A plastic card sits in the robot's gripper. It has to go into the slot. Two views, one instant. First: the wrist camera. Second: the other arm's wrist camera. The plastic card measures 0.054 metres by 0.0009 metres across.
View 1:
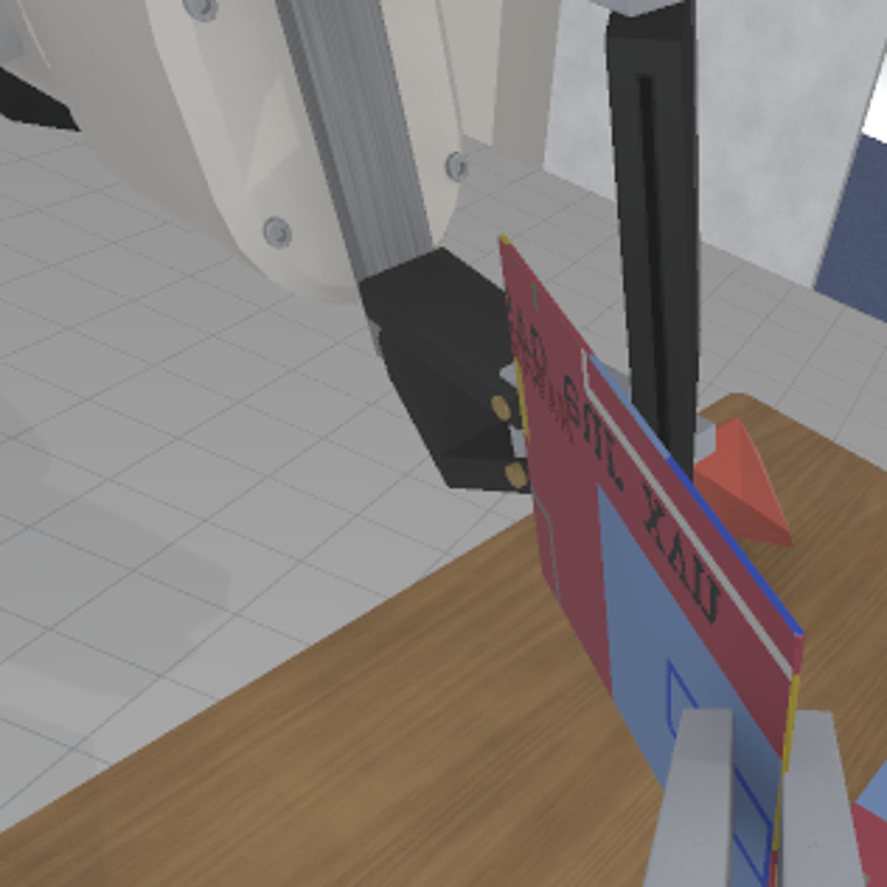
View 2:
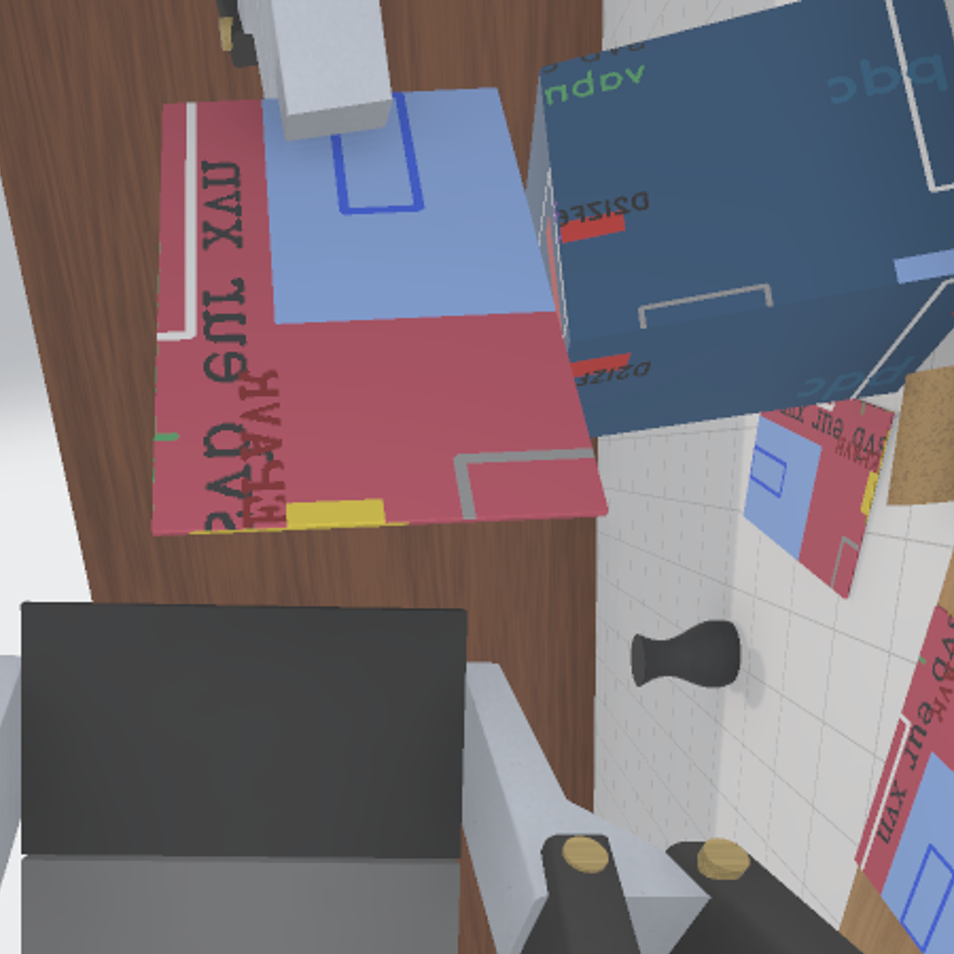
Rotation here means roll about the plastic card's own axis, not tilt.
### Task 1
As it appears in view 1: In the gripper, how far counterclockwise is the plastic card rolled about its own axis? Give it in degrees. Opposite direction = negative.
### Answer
-3.2

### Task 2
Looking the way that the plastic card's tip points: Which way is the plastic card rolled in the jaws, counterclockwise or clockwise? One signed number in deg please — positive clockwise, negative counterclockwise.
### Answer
3.2

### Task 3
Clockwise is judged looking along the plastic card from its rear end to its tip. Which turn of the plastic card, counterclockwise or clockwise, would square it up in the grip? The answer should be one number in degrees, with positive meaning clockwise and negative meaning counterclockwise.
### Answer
-3.2
